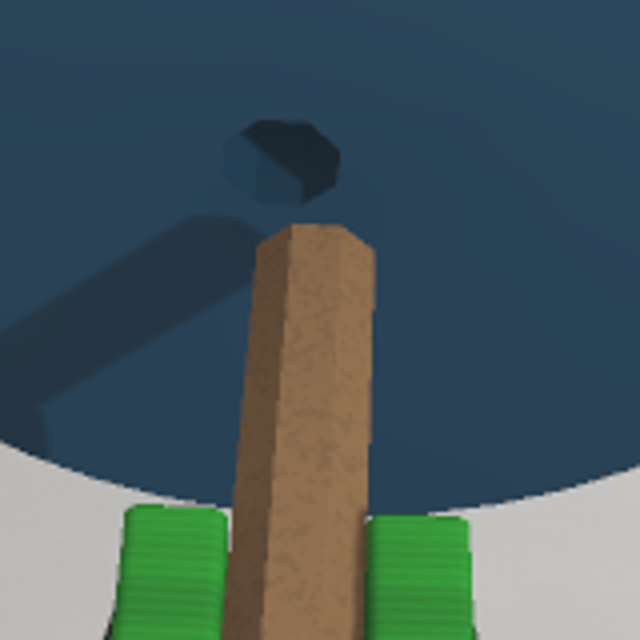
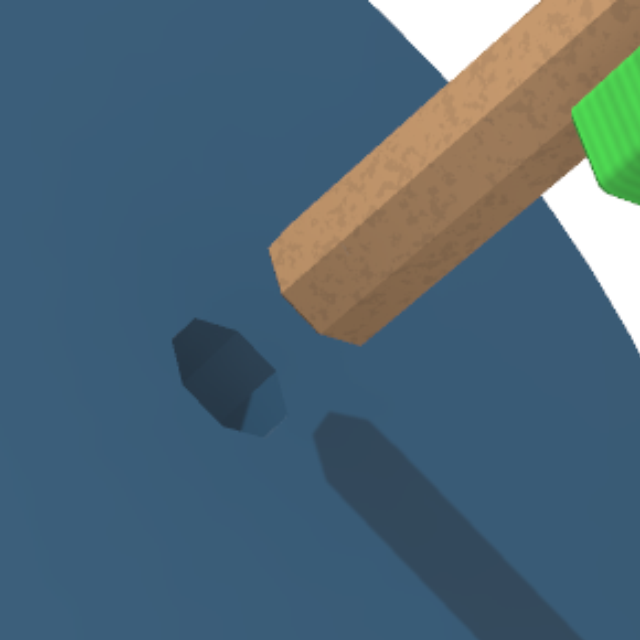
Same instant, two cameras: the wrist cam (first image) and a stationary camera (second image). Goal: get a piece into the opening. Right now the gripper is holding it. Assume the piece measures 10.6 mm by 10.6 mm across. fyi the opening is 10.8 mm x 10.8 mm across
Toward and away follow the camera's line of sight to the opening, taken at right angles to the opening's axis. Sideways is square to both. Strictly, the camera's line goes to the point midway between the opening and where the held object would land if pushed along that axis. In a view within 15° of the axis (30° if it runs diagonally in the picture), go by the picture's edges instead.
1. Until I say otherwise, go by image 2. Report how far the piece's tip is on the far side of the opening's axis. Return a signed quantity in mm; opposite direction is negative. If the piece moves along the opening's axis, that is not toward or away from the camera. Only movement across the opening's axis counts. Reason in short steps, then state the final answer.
Image 2: tip at (321, 288), opening at (230, 377)
Image 1: tip at (315, 261), opening at (281, 163)
Let g be the gap along the axis, d the offset away from image 2's camera, and s the offset downward in image 2
s ≈ -0.3 mm
In image 2 it looks 10.1 mm out along the axis: 0.82 g + 0.57 d = 10.1
In image 1 it looks 3.6 mm across the axis (right is positive): 0.68 d - 0.74 s = 3.6
Solving: g = 8.9 mm, d = 5.0 mm
Answer: 5.0
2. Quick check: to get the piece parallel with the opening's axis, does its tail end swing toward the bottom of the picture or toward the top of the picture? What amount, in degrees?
up, 2°
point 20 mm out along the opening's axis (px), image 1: (271, 326)
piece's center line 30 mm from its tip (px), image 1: (298, 543)
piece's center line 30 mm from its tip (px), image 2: (584, 60)
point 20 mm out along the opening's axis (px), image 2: (389, 229)
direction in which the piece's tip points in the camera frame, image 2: [-0.67, 0.51, 0.55]
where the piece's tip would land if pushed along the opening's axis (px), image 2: (254, 351)
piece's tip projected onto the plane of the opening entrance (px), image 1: (317, 192)
